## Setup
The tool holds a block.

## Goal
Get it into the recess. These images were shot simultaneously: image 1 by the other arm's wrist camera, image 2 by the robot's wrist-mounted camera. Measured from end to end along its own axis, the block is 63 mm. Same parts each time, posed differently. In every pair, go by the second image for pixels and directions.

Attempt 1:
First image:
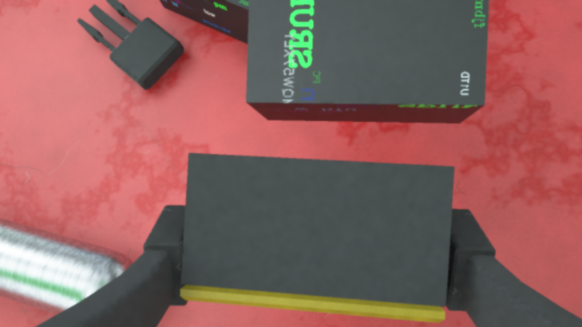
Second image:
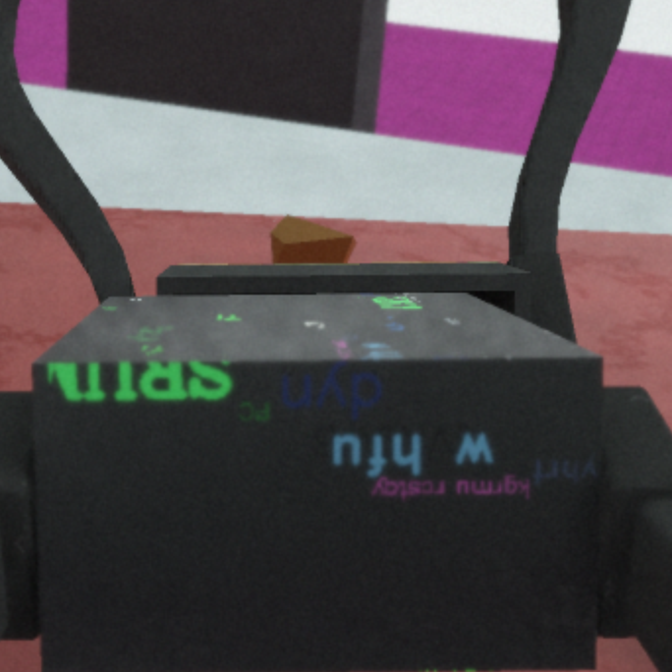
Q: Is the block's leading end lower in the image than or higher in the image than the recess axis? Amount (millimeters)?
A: higher, 1.0 mm
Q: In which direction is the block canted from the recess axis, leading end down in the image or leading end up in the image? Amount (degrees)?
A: 0°
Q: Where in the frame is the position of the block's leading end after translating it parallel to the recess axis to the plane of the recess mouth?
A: [287, 382]

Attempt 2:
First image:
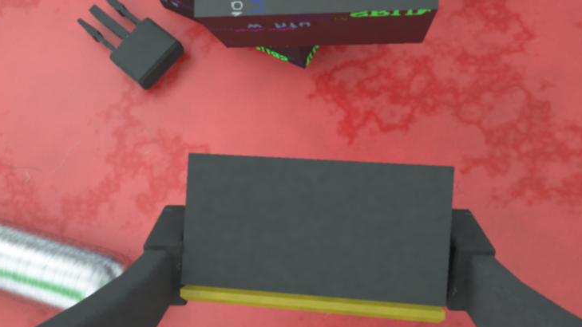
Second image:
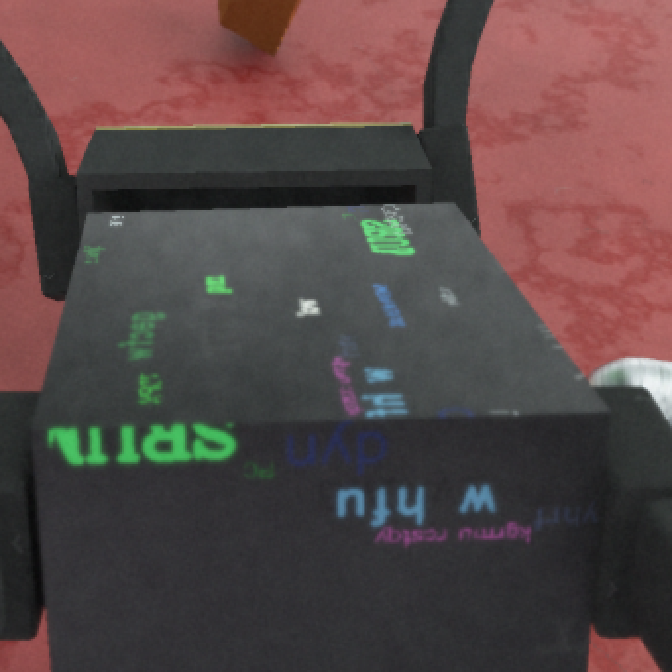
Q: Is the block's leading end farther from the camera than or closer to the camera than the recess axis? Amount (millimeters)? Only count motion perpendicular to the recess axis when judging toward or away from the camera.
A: closer, 5.3 mm
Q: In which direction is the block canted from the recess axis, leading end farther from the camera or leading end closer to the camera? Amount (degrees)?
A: farther, 2°
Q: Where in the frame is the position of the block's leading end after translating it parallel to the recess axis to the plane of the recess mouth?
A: [270, 239]

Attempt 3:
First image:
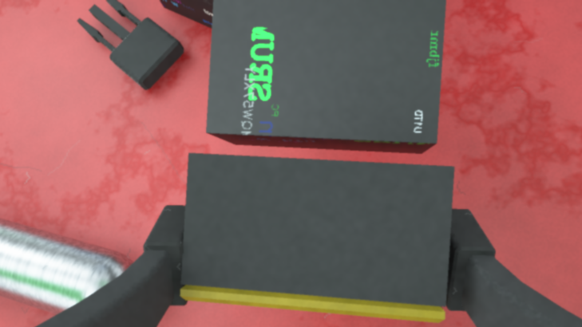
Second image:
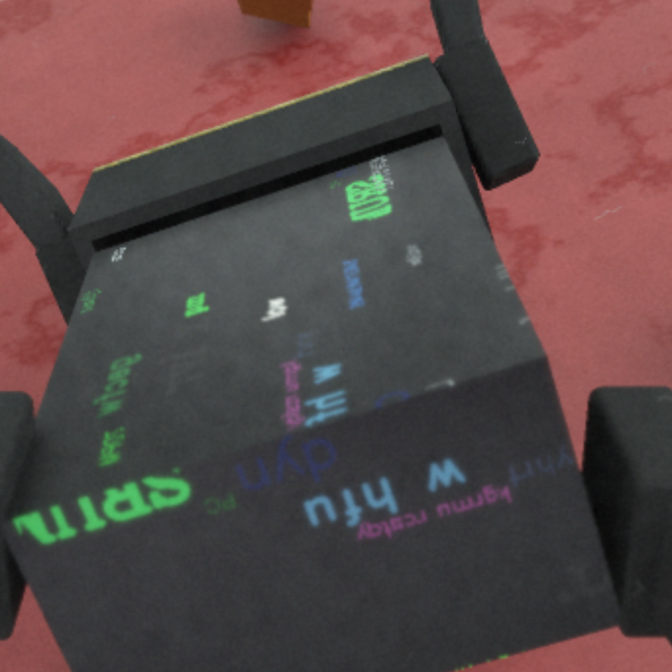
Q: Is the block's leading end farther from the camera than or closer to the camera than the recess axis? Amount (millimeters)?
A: closer, 0.2 mm
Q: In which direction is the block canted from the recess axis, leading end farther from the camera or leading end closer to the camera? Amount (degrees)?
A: 0°
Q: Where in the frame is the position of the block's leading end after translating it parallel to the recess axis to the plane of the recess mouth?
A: [297, 276]

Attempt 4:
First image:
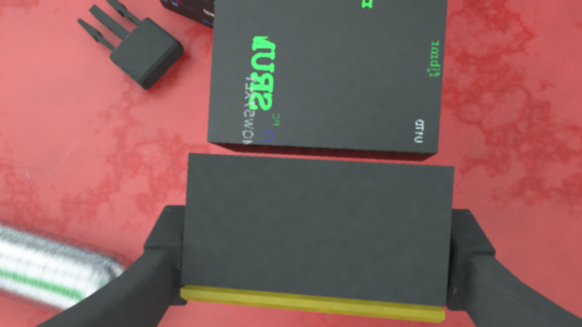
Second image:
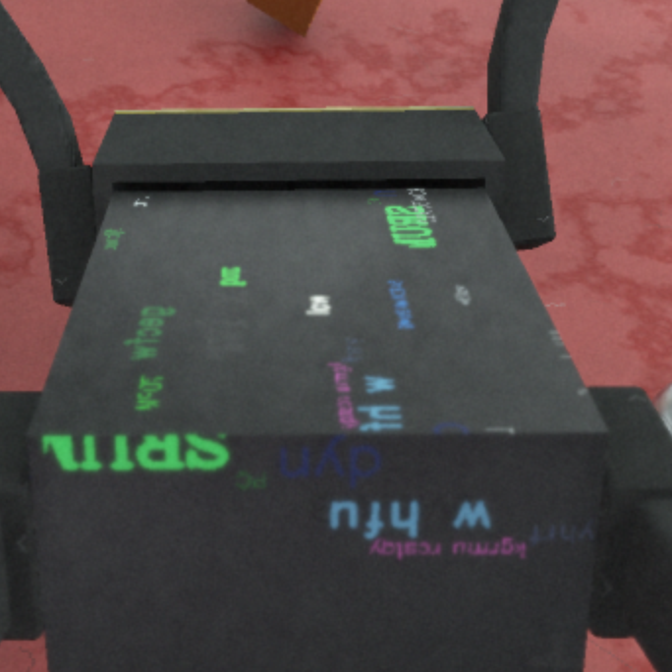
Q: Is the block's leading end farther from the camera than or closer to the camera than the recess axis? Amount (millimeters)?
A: 0.0 mm
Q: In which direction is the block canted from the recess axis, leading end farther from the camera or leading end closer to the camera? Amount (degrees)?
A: 0°
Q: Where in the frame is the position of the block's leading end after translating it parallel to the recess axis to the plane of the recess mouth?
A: [298, 281]
